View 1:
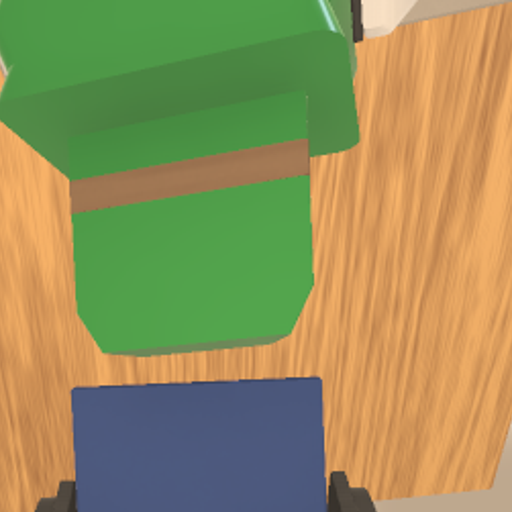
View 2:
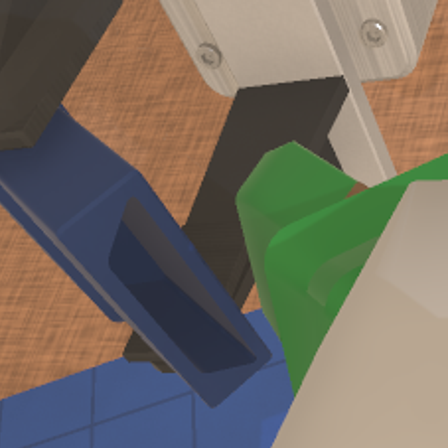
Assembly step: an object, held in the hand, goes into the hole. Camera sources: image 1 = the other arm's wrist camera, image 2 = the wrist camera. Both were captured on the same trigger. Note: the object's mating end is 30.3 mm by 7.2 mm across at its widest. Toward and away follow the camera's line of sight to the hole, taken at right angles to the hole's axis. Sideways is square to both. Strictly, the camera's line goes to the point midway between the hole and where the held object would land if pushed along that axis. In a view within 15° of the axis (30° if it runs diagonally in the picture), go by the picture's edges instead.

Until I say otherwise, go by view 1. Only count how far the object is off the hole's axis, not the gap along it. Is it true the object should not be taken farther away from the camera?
No

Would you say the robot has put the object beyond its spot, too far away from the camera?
No
